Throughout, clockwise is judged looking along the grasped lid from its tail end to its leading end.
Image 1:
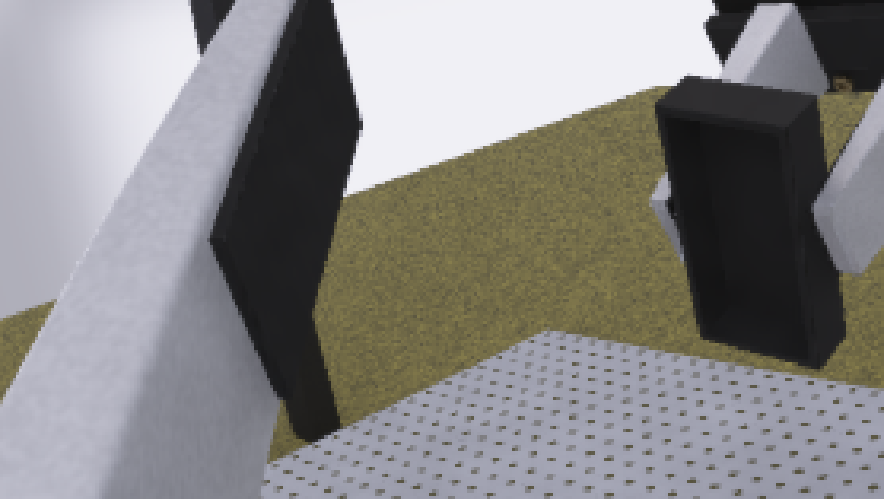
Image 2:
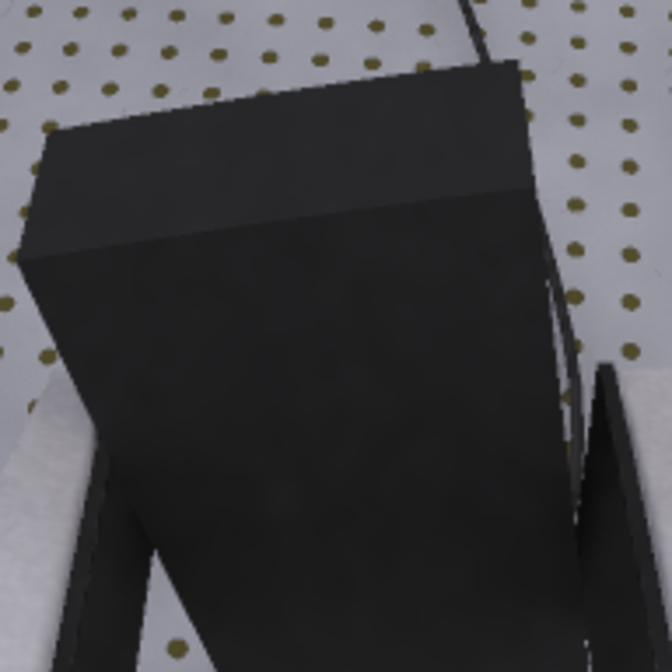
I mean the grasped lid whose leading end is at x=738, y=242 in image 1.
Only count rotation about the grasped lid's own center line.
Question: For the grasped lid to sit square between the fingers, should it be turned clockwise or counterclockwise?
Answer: clockwise
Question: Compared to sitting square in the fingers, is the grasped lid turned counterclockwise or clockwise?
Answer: counterclockwise
